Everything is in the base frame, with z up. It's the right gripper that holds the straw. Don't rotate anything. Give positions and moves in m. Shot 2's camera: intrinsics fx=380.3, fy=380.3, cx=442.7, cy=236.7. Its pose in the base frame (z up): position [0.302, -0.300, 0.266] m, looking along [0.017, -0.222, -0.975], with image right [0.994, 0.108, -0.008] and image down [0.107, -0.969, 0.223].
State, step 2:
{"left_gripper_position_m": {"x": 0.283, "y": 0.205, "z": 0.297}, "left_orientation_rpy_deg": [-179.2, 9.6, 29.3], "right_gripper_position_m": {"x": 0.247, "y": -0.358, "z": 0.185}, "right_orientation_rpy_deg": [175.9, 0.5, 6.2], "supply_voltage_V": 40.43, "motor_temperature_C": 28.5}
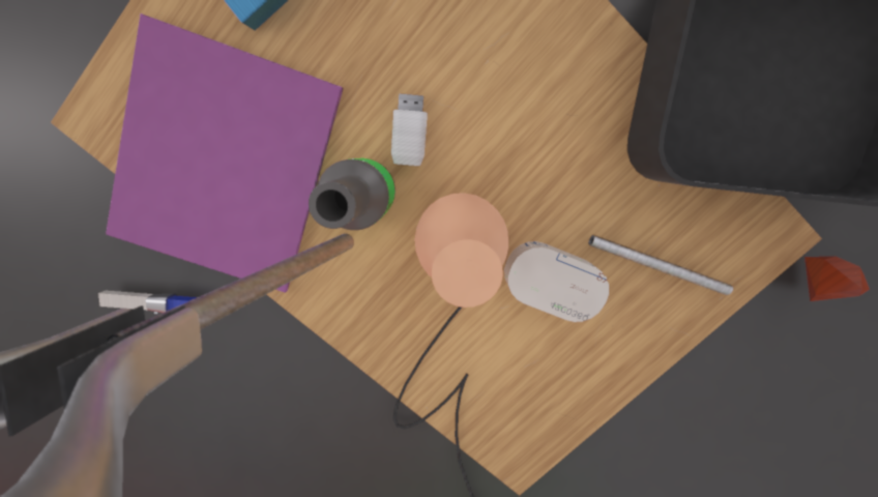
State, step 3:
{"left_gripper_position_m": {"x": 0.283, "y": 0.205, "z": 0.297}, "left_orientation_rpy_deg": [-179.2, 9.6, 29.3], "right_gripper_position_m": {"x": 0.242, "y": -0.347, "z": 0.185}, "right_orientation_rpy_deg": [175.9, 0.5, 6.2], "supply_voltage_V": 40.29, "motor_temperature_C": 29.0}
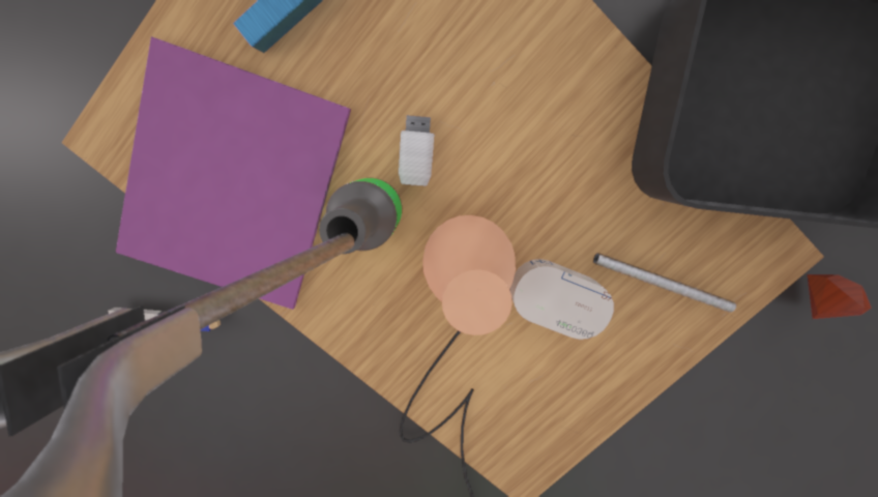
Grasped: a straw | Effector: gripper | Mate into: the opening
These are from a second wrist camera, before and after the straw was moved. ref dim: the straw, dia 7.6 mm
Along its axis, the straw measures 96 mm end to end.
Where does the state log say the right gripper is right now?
{"x": 0.242, "y": -0.347, "z": 0.185}
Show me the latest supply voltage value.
40.29 V
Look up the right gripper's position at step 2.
{"x": 0.247, "y": -0.358, "z": 0.185}
